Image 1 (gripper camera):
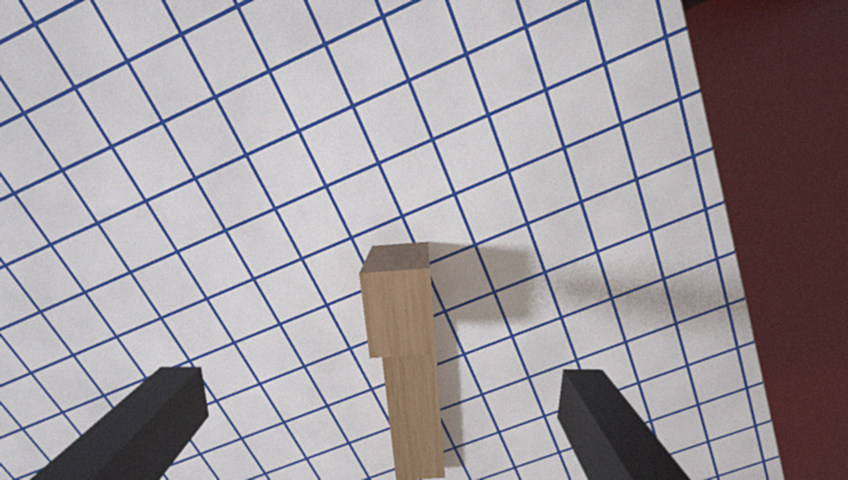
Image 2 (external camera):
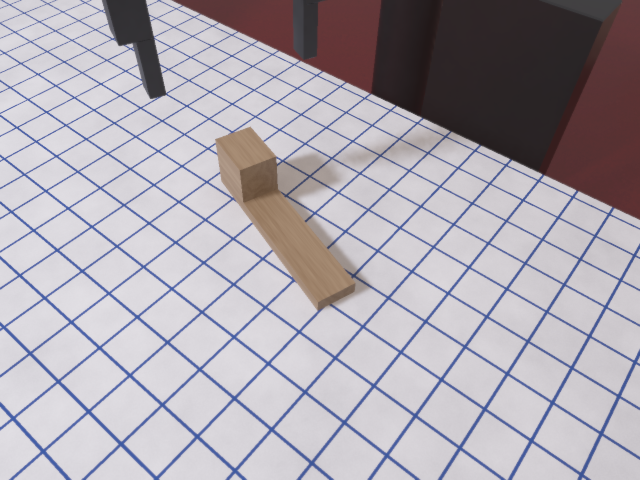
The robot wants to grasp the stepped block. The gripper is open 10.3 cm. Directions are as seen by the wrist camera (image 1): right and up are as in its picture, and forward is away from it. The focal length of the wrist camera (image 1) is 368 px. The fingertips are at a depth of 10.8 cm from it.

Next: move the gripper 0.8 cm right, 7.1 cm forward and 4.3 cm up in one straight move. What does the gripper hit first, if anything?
Nothing

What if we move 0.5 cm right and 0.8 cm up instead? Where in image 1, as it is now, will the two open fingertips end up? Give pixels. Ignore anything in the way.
(225, 362) and (575, 365)

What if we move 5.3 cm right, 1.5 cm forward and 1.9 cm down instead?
(393, 428) and (699, 430)
